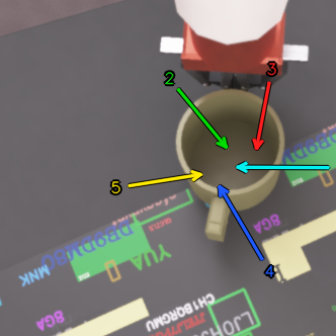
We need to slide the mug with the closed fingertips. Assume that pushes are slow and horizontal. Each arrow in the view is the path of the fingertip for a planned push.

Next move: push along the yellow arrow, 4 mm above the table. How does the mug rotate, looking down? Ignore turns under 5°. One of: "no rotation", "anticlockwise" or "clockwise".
no rotation
